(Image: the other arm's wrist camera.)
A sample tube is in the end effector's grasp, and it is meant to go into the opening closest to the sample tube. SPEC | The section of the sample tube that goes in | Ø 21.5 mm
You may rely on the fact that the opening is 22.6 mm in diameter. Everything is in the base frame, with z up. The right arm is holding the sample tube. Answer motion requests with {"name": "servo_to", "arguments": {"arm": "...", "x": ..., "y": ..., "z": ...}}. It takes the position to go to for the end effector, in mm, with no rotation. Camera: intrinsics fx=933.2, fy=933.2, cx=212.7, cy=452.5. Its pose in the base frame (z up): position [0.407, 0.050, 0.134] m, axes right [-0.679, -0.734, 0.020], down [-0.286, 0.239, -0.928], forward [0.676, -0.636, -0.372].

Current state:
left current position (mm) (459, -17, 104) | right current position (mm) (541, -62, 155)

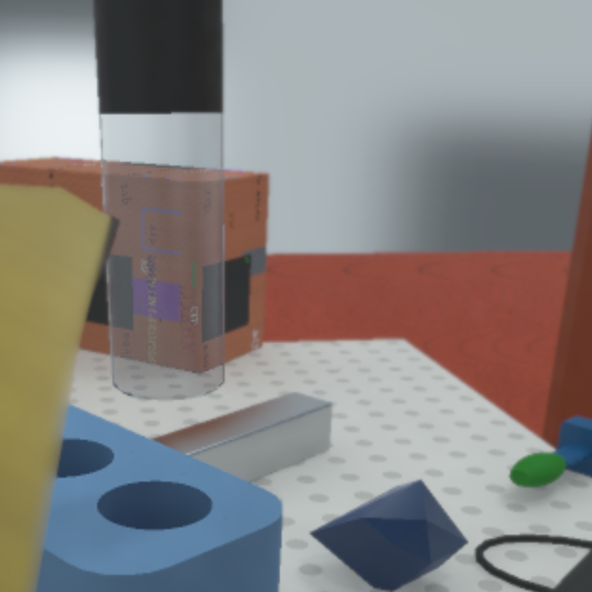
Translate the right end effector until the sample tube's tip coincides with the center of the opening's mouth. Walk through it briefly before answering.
Now at (541, -62, 155)
Move by (-2, 5, -23)
x: 541 - 2 = 539
y: -62 + 5 = -57
z: 155 - 23 = 132
Final answer: {"name": "servo_to", "arguments": {"arm": "right", "x": 539, "y": -57, "z": 132}}
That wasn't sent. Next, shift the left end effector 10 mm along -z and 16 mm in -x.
{"name": "servo_to", "arguments": {"arm": "left", "x": 443, "y": -17, "z": 94}}
